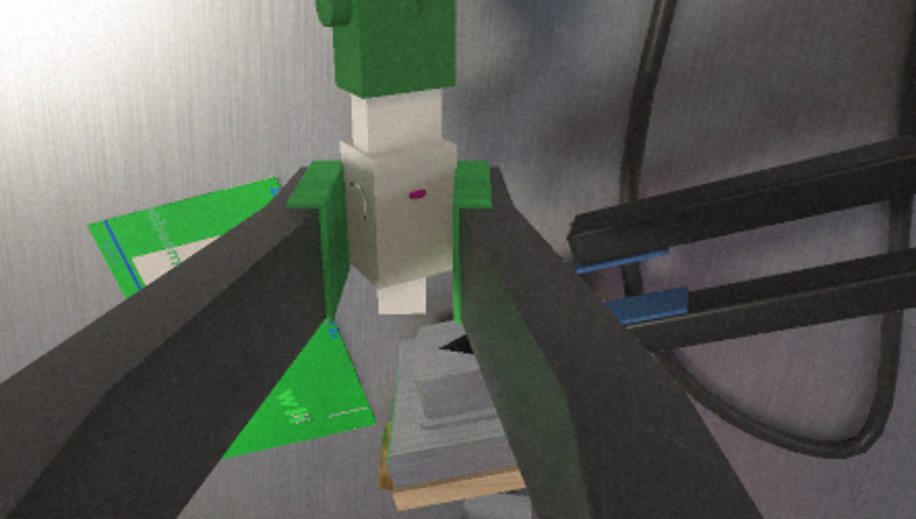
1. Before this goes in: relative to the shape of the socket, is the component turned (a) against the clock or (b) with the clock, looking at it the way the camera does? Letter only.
a
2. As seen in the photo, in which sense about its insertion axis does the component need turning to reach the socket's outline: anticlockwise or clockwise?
clockwise
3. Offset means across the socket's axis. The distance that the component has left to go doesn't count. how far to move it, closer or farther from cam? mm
farther, 8.4 mm
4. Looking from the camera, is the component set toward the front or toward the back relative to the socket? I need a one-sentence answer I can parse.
It is set toward the front.
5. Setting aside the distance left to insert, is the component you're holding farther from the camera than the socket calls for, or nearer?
Nearer
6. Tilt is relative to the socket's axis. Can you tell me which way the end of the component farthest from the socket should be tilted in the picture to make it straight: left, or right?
Left
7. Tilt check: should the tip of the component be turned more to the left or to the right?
right
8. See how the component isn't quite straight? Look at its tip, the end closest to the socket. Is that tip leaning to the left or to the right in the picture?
Left
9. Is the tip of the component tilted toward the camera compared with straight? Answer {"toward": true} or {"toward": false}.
{"toward": true}
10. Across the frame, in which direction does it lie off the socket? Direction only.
left
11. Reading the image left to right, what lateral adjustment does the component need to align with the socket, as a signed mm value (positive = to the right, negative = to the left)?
+10.4 mm
